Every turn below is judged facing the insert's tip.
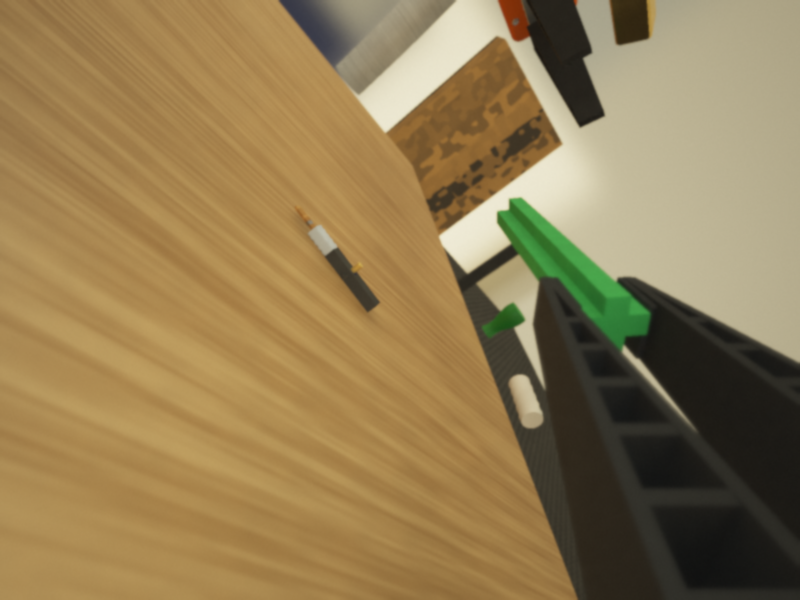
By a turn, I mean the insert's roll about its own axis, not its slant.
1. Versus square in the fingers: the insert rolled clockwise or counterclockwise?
clockwise

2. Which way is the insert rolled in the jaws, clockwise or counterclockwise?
clockwise
